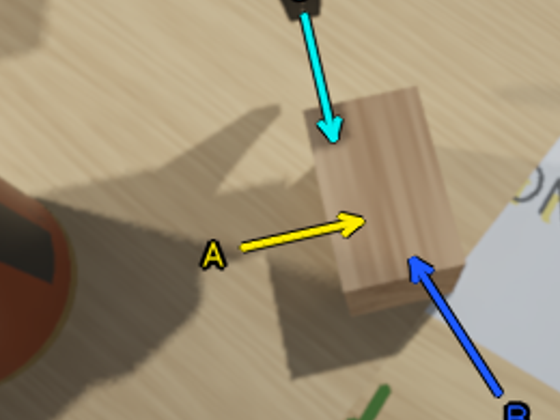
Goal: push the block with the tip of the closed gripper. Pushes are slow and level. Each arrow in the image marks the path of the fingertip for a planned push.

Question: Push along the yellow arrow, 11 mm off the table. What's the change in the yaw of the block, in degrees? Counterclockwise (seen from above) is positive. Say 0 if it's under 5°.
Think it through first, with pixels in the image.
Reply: The push goes from [243, 247] to [359, 221].
In the image, it goes mostly right.
The center of mass is at [382, 207]. Projected to the push's height, it's at [382, 216].
The push's line passes through the center of mass.
Pushing right, through the center of mass, slides it with almost no turn.
Answer: 0
